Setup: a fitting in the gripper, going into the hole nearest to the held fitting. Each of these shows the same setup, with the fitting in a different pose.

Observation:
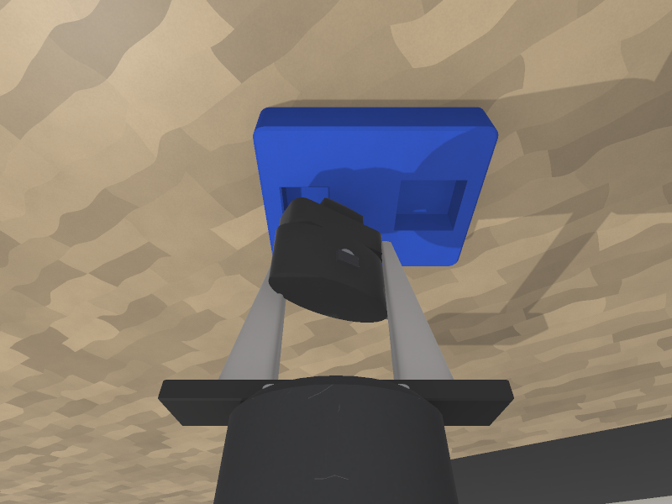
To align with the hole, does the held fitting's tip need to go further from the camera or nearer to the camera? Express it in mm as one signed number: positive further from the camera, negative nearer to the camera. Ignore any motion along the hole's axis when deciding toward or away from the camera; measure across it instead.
0.9

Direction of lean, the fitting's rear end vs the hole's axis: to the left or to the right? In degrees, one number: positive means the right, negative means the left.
0.2

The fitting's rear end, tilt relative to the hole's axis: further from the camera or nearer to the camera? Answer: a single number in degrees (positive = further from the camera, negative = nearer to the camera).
3.4
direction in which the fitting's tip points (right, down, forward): [0.00, -0.74, 0.68]

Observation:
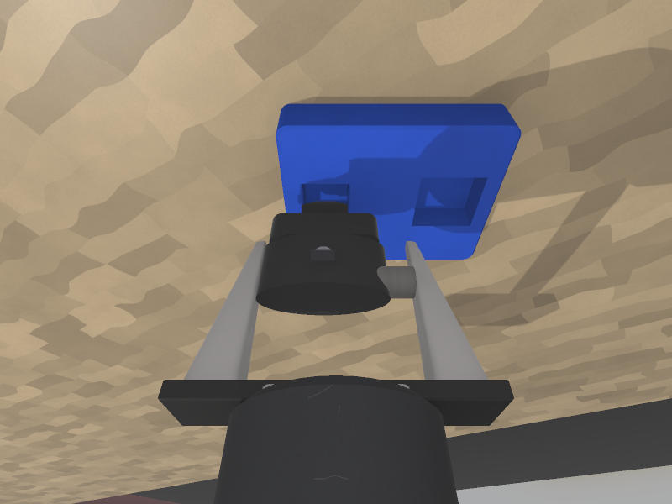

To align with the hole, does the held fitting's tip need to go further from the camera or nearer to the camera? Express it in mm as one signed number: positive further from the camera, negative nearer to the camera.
0.0

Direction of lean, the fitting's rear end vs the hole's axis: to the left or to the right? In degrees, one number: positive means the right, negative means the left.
0.0

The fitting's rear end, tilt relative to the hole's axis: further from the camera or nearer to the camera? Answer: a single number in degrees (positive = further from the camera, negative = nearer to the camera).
0.0
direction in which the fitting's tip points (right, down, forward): [0.00, -0.74, 0.68]
